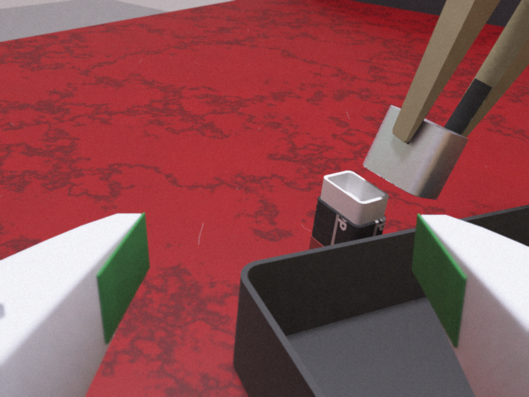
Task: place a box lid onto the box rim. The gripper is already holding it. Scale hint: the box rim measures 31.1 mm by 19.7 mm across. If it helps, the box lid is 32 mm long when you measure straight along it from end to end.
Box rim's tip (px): (355, 186)
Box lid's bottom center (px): (398, 181)
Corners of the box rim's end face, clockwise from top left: (321, 176), (350, 169), (391, 196), (362, 204)
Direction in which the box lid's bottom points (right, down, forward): [-0.37, 0.88, 0.30]
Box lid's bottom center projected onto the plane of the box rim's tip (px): (395, 193)
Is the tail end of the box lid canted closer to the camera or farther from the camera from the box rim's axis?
Farther
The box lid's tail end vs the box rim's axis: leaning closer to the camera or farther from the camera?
Farther
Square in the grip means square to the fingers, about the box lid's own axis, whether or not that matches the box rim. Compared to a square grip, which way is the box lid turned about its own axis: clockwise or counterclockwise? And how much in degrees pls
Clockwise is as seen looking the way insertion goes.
Counterclockwise, 10°
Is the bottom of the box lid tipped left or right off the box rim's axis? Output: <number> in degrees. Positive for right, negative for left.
-13
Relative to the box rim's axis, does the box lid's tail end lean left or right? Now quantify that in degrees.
Right, 13°
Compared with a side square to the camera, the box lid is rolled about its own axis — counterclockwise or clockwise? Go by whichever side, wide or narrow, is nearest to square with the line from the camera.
Clockwise
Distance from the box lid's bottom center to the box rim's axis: 20.3 mm
